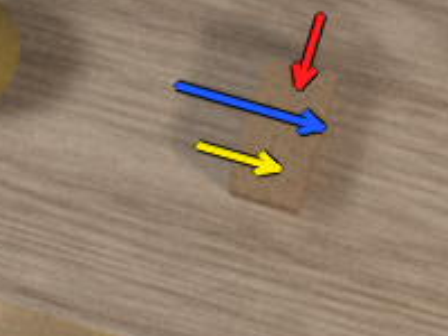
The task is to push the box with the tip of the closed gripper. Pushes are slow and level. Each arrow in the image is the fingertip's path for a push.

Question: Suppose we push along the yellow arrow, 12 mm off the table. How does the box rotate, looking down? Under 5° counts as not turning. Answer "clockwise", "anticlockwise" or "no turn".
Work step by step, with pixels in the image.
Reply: The push goes from (199, 145) to (276, 168).
In the image, it goes mostly right.
The center of mass is at (283, 137).
The push's line passes below the center of mass.
Pushing right, below the center of mass, turns it counterclockwise.
Answer: anticlockwise
